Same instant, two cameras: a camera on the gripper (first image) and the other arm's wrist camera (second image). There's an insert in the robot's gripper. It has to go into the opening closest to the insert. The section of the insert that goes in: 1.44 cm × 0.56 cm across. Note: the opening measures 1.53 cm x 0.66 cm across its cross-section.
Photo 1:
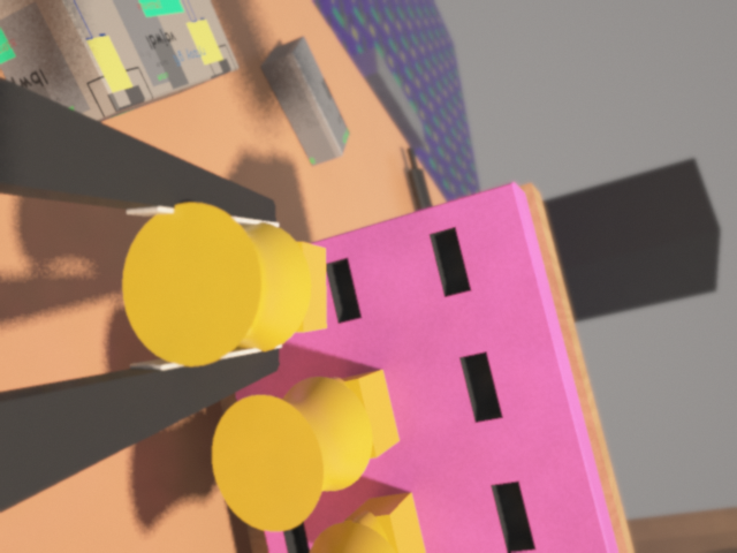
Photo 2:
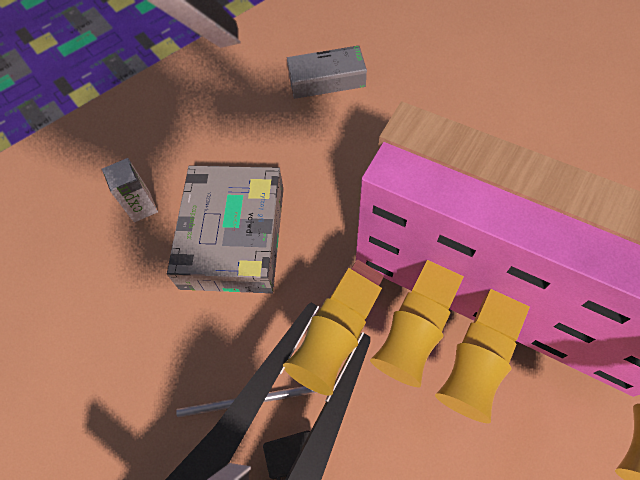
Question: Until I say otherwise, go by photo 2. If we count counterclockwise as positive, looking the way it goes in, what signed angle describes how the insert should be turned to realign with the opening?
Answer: 12.7°
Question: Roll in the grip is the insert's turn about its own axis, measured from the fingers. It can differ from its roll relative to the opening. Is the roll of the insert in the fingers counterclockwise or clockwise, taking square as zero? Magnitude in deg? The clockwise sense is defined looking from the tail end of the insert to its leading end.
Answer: clockwise, 0.1°
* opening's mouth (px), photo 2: [383, 245]
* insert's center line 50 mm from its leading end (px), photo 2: [317, 361]
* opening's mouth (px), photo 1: [343, 290]
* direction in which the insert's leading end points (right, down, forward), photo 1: [0.21, 0.03, 0.98]
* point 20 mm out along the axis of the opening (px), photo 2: [364, 280]
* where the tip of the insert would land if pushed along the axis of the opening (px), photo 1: [335, 288]
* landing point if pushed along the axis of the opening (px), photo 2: [381, 246]
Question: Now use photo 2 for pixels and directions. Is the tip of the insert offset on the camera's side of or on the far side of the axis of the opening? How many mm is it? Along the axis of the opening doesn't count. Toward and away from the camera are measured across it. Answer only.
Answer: far side, 2 mm
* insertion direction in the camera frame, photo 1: [0.35, 0.01, 0.94]
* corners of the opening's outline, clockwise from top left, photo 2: [369, 235], [399, 249], [398, 255], [368, 241]
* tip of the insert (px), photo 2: [368, 269]
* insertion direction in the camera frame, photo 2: [0.49, -0.80, 0.36]
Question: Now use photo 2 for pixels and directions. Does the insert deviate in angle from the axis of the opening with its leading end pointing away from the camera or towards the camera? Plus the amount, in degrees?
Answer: away, 8.4°
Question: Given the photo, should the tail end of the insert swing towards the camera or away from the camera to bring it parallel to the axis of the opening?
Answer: away
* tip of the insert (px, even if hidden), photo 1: [312, 289]
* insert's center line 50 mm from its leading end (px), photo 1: [217, 285]
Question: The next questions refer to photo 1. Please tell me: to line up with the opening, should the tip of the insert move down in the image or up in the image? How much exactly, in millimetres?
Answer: down, 1 mm
